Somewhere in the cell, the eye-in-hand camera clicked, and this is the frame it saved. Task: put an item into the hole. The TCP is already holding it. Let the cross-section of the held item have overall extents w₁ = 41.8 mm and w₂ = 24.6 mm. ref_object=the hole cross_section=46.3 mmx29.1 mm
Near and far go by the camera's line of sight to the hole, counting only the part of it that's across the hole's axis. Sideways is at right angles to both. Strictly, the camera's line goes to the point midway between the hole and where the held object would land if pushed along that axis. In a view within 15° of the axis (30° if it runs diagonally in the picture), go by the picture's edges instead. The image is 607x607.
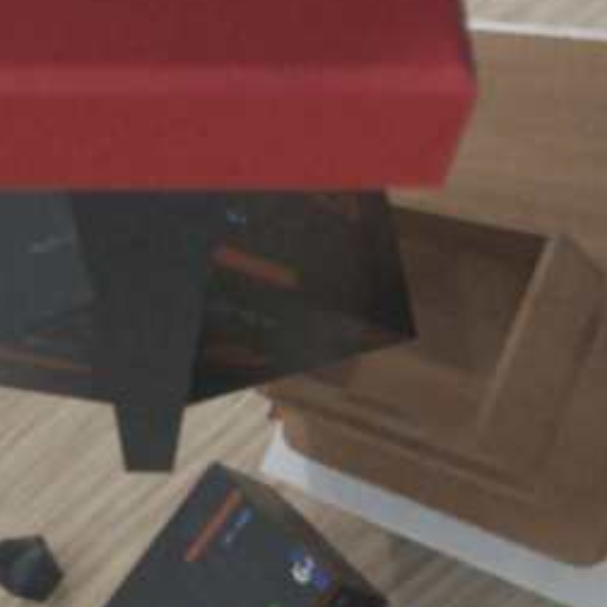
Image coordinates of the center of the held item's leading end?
(270, 296)
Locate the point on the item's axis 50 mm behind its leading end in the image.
(40, 222)
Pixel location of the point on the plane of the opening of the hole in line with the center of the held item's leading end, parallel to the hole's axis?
(316, 325)
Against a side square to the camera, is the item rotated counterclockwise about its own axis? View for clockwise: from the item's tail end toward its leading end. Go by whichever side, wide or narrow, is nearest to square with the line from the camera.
Yes
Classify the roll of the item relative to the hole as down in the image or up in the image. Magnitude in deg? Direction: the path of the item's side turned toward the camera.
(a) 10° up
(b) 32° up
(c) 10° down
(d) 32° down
b
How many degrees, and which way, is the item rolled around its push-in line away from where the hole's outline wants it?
32° counterclockwise.
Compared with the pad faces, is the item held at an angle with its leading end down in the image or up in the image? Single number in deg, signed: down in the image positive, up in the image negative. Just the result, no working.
-13
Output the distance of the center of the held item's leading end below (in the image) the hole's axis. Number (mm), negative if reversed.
+8
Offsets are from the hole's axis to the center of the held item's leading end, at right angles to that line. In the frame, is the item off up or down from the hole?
down
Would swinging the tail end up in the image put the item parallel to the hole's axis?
Yes
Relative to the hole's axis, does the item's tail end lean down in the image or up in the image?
Down
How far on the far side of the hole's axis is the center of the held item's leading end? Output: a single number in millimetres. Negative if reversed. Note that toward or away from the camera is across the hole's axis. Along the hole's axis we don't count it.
+5
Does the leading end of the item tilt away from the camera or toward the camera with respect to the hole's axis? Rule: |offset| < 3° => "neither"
Away
